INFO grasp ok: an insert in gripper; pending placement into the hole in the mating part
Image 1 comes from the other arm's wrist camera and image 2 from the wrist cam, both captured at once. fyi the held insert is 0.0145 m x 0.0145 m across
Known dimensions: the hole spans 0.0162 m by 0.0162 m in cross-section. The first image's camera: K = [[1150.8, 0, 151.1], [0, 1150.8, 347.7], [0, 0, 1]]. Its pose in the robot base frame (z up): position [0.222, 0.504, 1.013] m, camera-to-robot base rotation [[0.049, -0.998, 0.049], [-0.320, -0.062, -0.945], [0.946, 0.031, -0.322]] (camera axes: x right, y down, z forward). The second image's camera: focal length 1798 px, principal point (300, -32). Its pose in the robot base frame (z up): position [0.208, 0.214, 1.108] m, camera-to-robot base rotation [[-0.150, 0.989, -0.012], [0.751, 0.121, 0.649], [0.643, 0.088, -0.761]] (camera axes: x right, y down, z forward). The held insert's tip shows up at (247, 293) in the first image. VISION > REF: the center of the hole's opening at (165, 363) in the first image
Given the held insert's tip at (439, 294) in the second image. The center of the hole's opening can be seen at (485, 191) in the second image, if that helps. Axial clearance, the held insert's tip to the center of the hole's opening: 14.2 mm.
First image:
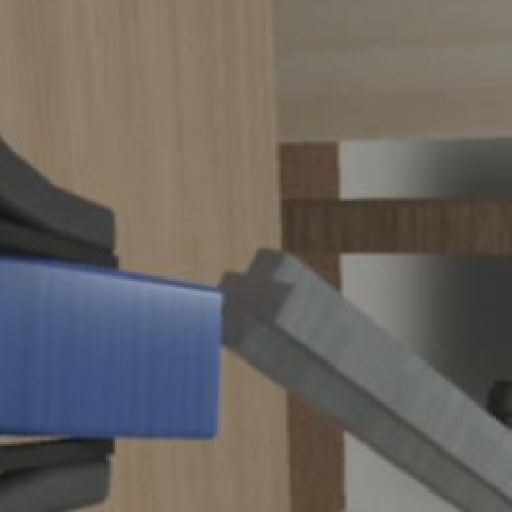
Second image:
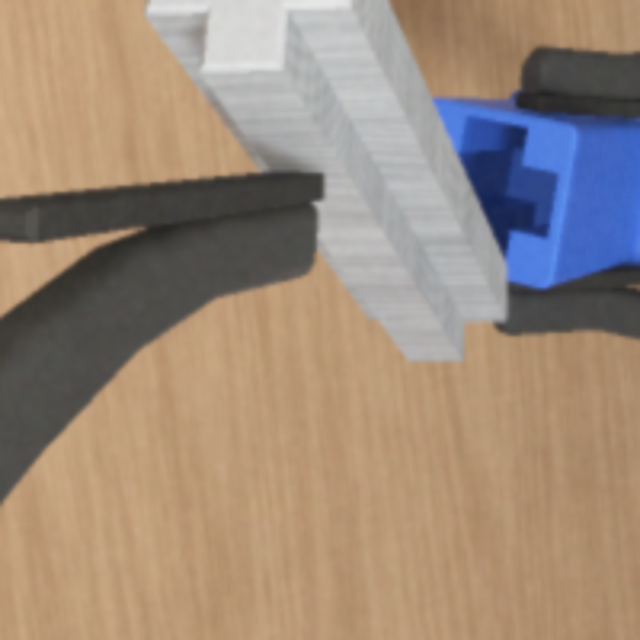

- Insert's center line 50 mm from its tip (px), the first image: (446, 442)
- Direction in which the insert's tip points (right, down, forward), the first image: [-0.68, -0.45, -0.57]
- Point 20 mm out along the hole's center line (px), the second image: (425, 199)
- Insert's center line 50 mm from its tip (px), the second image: (339, 125)
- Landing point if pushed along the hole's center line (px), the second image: (481, 283)
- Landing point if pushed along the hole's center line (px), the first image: (176, 282)
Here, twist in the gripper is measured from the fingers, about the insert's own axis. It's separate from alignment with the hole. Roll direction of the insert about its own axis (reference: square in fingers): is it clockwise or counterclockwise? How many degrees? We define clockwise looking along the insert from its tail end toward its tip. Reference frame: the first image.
Counterclockwise, 3 deg
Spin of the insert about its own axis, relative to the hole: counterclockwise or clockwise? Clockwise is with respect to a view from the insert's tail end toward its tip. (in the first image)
Counterclockwise
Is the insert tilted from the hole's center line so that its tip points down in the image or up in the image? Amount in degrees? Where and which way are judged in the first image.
Up, 22 deg
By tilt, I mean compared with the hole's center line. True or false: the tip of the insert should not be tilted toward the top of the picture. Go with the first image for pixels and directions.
True
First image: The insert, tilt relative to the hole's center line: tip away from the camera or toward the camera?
Away
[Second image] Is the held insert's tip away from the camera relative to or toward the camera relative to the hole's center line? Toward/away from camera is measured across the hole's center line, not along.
Away
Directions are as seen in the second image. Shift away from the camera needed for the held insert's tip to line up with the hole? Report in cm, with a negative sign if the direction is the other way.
-0.28
